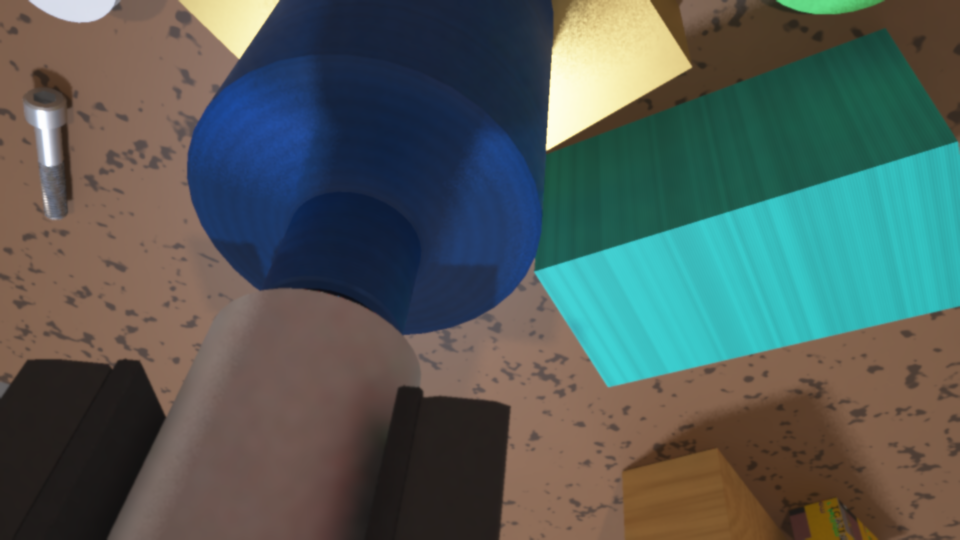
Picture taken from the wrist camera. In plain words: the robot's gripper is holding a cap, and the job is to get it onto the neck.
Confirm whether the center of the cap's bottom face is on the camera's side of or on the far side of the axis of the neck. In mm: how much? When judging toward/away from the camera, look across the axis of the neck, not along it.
Camera's side, 3.4 mm
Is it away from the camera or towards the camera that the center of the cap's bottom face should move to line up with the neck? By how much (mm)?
Away, 3.4 mm
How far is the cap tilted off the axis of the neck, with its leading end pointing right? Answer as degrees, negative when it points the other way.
0
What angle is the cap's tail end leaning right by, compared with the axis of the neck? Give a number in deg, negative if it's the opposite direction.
0
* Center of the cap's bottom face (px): (316, 361)
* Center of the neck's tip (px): (326, 331)
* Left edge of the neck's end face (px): (252, 309)
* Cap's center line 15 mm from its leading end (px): (271, 495)
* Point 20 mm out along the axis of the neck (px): (272, 494)
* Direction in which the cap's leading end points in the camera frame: [0.10, -0.69, 0.72]
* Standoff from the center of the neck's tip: 6.8 mm
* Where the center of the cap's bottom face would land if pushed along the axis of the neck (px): (332, 312)
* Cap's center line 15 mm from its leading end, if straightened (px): (272, 495)
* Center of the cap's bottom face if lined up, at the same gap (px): (310, 380)
